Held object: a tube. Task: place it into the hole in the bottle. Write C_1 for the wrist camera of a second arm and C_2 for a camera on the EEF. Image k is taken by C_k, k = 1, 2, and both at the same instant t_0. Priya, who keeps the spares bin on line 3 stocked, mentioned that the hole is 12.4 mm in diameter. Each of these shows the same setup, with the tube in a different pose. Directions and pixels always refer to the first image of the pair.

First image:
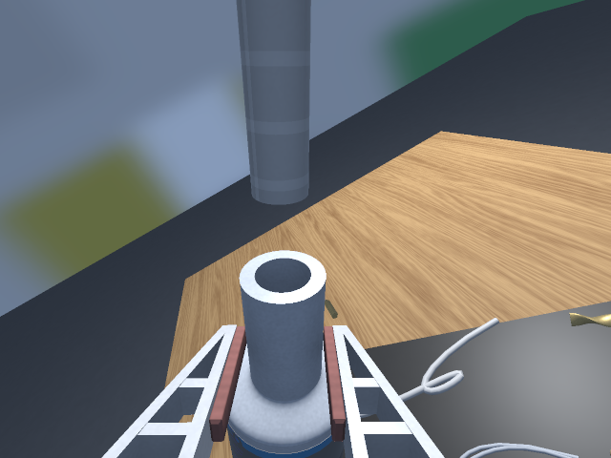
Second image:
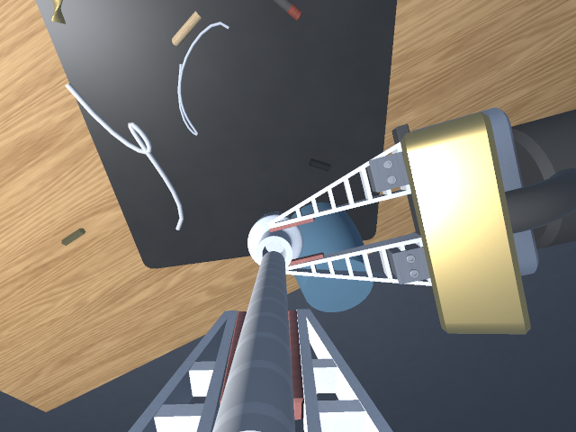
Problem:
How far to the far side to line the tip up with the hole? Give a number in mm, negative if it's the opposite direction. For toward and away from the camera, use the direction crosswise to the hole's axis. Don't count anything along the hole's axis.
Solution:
0.0
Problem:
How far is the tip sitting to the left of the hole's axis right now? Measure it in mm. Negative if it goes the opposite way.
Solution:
0.0
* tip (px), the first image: (280, 192)
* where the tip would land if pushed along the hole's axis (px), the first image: (283, 274)

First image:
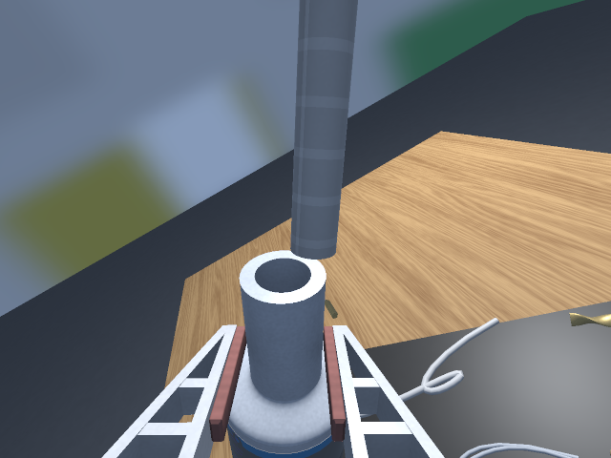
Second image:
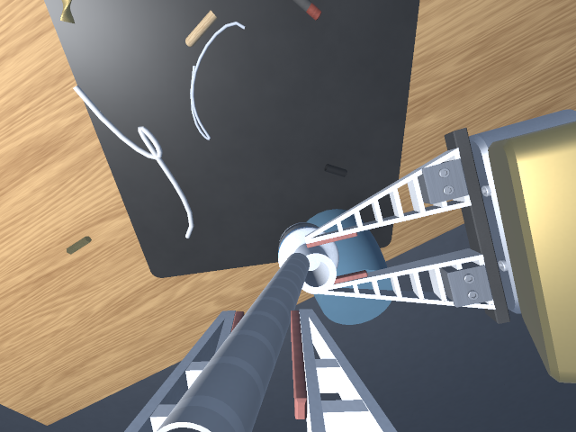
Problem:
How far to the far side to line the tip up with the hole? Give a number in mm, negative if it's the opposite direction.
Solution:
-6.8
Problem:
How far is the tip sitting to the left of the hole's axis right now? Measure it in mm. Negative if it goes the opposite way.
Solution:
-6.9
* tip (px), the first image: (313, 249)
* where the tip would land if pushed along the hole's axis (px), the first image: (313, 256)

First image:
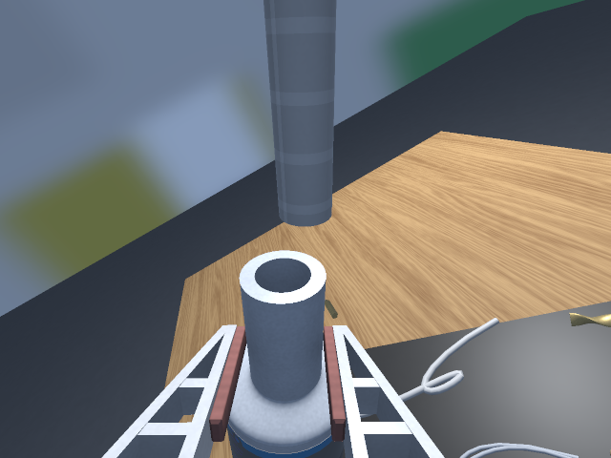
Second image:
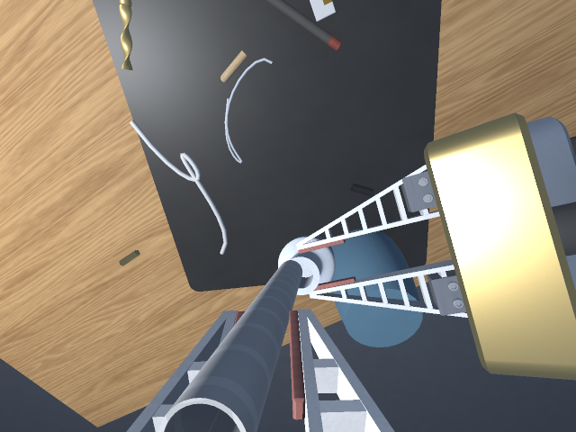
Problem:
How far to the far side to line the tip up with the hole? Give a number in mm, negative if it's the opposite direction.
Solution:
-1.8
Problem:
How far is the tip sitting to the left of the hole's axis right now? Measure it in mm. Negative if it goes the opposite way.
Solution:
-4.9
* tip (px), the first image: (305, 213)
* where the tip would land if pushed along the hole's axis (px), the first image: (305, 268)

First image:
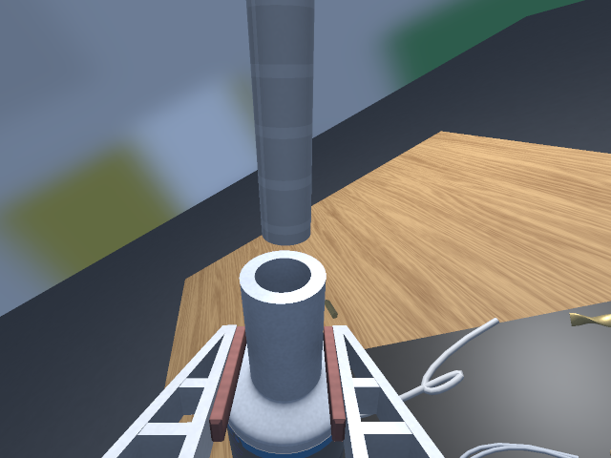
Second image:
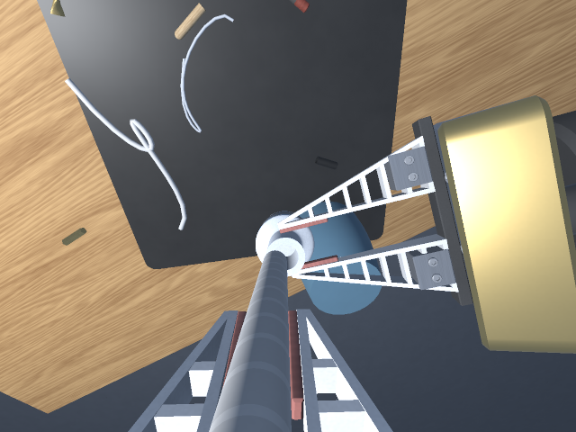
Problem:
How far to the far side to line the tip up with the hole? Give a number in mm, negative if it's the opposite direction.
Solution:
-4.6
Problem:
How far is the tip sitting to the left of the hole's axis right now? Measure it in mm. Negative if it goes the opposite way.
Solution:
-1.0
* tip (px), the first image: (286, 232)
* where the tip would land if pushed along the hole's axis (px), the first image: (287, 261)
